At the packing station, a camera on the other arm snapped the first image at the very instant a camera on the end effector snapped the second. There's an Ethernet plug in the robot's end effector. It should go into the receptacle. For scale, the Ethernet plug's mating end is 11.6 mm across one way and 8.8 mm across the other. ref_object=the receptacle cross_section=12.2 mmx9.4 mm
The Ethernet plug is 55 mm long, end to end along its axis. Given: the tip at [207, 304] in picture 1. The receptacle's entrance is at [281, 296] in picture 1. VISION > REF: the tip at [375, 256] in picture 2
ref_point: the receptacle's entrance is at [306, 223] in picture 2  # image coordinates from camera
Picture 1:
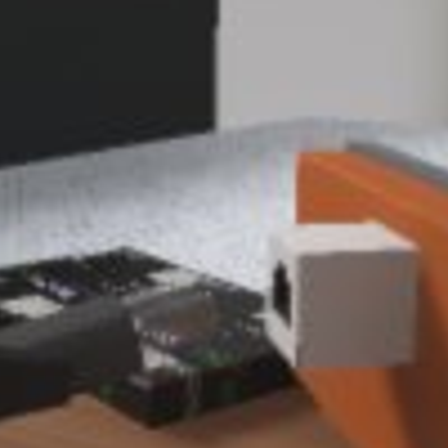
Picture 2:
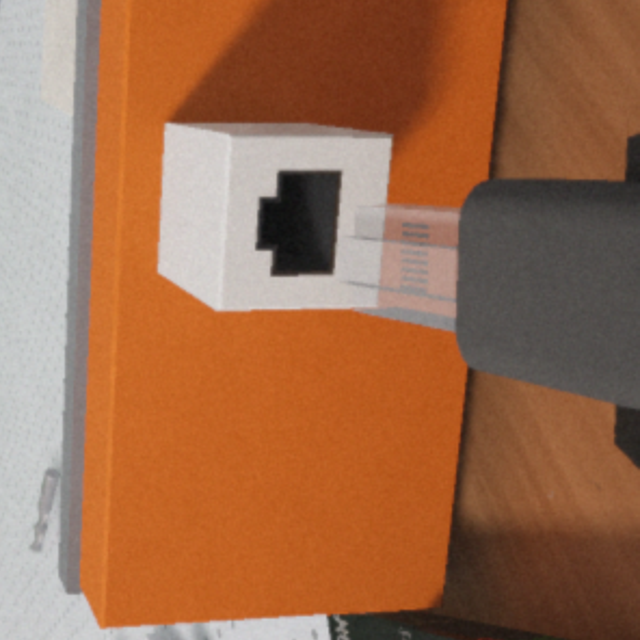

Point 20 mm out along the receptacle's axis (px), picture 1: [174, 302]
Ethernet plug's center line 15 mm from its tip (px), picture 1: [130, 330]
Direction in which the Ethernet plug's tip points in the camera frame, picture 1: [0.90, -0.30, 0.30]
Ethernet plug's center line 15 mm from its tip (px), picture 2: [499, 273]
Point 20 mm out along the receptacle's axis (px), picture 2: [402, 256]
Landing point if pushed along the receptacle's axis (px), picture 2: [313, 234]
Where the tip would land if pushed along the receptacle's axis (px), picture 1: [279, 300]

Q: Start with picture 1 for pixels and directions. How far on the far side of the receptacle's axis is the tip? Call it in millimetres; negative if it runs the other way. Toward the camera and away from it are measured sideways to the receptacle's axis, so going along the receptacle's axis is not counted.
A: 1.7

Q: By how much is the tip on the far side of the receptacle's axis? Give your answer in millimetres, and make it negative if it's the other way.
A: 1.7

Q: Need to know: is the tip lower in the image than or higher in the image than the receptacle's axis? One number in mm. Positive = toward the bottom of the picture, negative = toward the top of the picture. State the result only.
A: 0.6

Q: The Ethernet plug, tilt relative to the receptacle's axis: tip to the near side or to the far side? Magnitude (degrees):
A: 1° to the far side

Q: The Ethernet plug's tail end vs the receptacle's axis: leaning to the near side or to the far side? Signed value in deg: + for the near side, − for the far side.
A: 1
